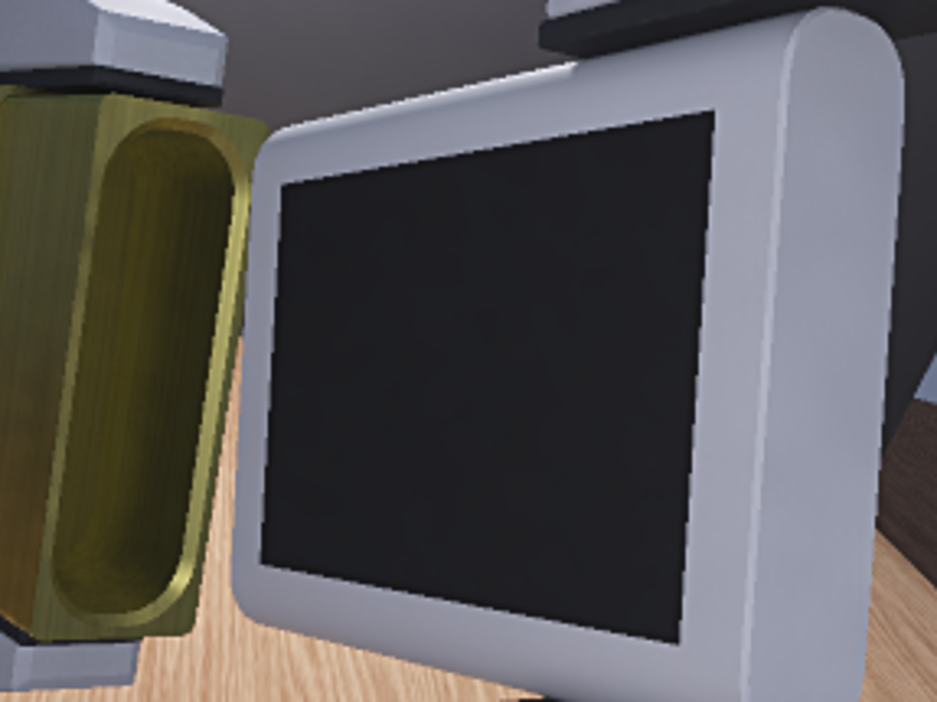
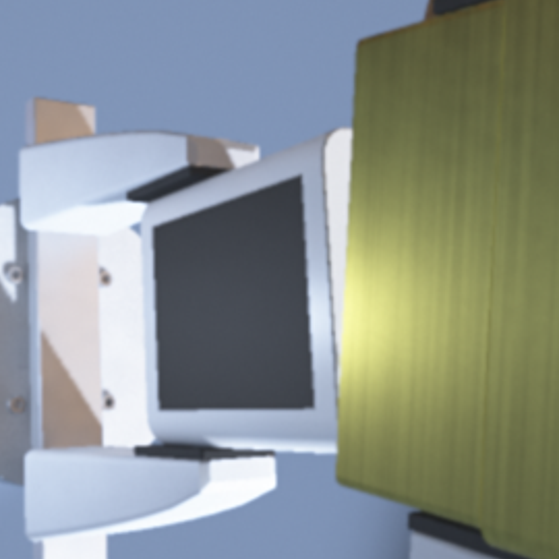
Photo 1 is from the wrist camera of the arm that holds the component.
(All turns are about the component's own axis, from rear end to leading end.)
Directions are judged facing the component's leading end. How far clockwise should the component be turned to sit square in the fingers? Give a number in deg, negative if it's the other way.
0.0
